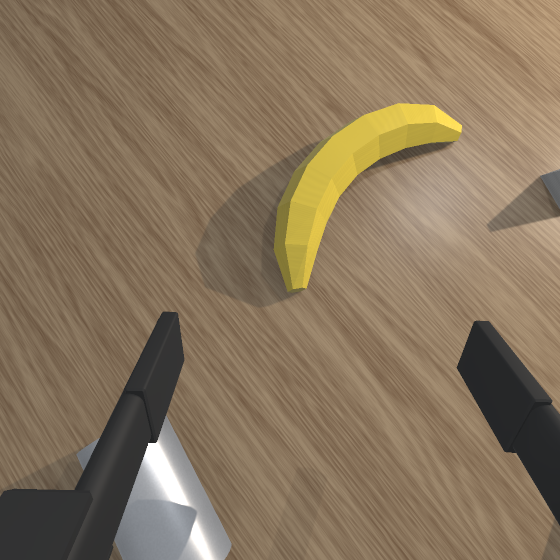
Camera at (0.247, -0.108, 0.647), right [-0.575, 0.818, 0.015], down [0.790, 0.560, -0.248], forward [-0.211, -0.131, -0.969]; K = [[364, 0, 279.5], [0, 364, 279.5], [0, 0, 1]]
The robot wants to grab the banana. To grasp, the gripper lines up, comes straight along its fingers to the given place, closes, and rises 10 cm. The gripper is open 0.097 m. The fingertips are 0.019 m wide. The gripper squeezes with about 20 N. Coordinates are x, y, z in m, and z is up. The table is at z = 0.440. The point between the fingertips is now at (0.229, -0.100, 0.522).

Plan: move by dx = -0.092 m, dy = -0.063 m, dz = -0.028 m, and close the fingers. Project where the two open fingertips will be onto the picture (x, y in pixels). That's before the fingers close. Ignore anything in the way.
(213, 114) and (409, 120)

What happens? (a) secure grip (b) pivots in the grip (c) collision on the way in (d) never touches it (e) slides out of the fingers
d

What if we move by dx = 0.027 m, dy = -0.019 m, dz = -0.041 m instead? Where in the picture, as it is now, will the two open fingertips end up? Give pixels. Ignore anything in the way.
(133, 370) and (352, 376)

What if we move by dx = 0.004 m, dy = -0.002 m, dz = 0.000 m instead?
(168, 342) and (452, 350)

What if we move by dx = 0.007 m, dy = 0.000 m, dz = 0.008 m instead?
(160, 353) and (466, 362)

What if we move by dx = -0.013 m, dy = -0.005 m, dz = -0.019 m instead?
(205, 308) and (445, 315)

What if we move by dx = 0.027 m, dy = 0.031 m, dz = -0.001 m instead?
(205, 462) and (509, 469)
